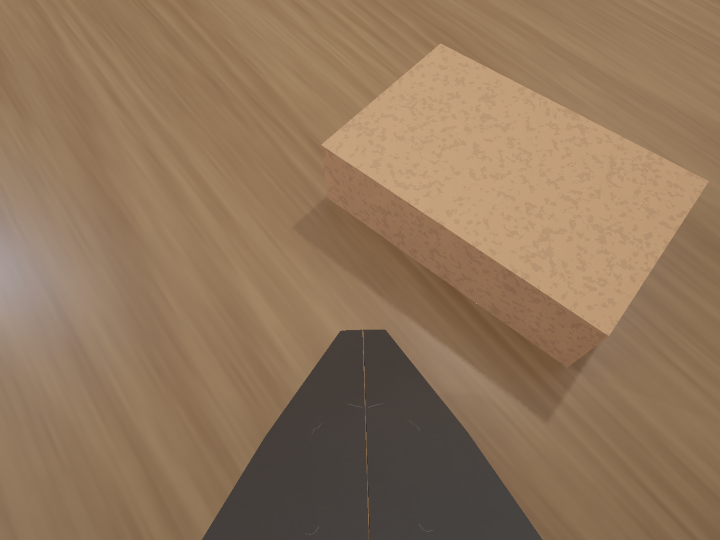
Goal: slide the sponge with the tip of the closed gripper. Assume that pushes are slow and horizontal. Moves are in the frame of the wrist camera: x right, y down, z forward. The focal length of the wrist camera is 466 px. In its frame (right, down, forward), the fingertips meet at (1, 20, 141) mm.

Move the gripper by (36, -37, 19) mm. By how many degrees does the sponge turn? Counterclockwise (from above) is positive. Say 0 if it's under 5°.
0

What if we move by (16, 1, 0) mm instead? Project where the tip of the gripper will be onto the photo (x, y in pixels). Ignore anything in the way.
(414, 338)
